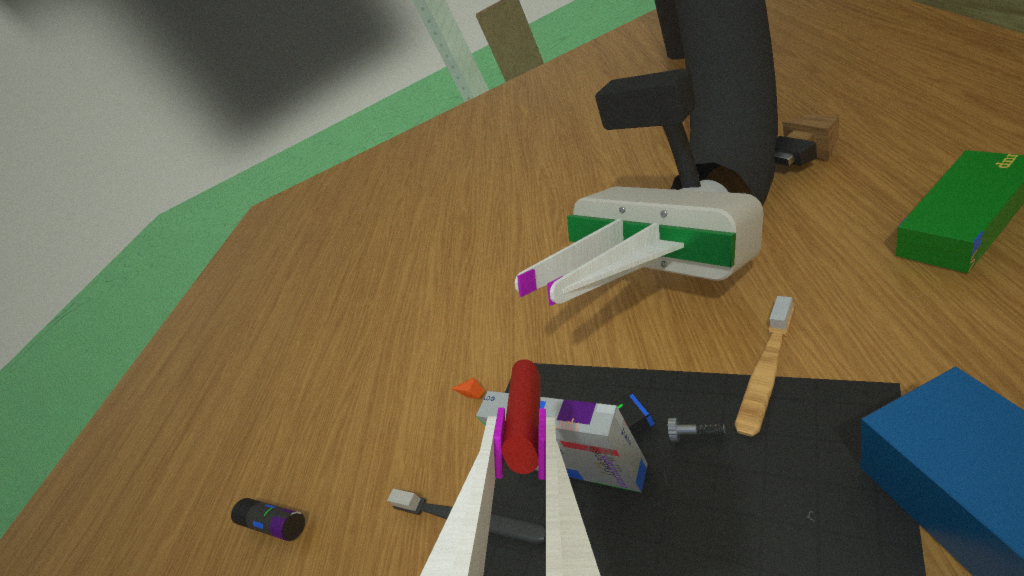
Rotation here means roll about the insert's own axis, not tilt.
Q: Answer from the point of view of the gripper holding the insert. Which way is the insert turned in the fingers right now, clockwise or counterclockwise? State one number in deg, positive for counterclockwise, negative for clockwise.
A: 20
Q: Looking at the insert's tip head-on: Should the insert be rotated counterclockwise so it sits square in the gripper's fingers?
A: Yes
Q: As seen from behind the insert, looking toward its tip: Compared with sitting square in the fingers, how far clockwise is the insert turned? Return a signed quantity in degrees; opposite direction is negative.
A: -20
